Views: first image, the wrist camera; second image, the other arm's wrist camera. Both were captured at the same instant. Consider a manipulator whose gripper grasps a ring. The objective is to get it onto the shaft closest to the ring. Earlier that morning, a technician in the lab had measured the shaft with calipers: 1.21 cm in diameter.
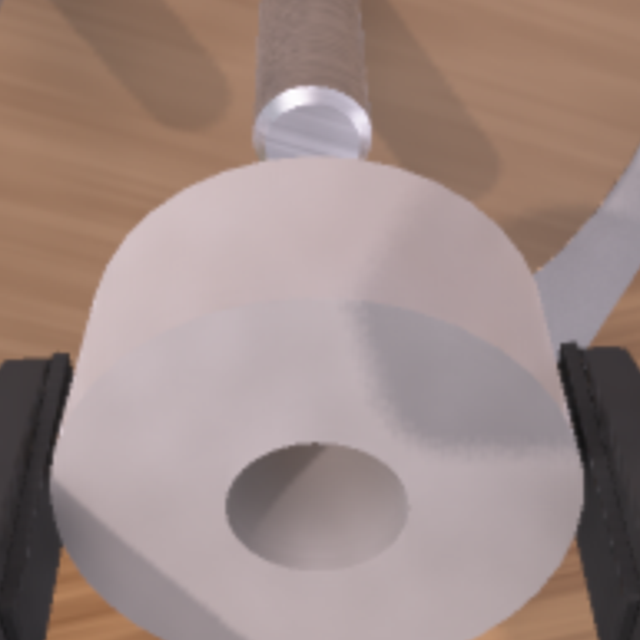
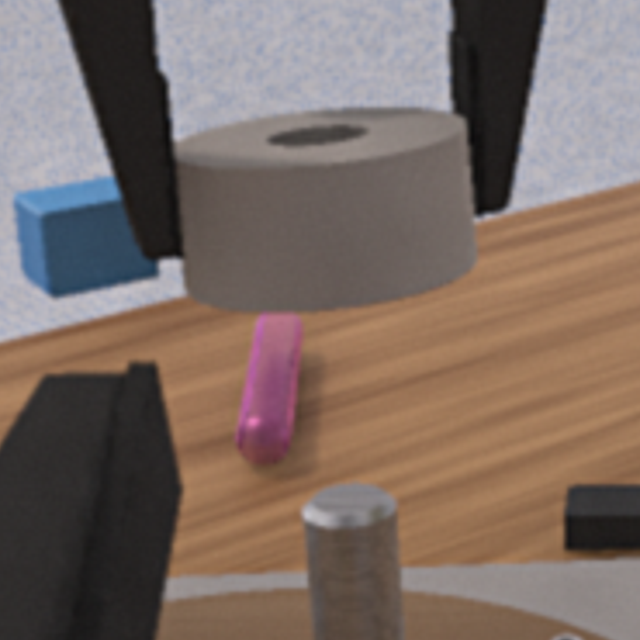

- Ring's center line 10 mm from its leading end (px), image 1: [317, 435]
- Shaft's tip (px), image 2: [348, 498]
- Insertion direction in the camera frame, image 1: [-0.02, -0.63, 0.78]

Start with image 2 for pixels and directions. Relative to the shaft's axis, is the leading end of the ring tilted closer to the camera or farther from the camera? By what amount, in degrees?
4° closer

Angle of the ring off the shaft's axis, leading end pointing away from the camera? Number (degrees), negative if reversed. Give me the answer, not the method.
-4
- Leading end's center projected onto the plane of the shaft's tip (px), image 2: [348, 498]
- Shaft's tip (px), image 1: [312, 144]
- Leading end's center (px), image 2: [332, 272]
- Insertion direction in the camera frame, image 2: [0.03, 0.96, 0.29]

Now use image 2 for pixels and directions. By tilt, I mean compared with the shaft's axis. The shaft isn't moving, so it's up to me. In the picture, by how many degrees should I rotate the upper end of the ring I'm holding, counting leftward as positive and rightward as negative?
-2°

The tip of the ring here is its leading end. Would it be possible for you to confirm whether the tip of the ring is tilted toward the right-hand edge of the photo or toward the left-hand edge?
It is tilted toward the right-hand edge.
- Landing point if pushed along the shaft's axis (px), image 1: [313, 143]
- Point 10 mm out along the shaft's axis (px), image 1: [313, 202]
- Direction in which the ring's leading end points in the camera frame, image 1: [0.00, -0.57, 0.82]
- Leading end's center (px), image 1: [317, 350]
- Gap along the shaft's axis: 30.7 mm
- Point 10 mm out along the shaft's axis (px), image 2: [343, 426]

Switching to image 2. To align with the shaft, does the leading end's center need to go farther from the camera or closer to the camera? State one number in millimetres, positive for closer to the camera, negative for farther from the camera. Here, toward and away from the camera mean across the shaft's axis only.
0.2
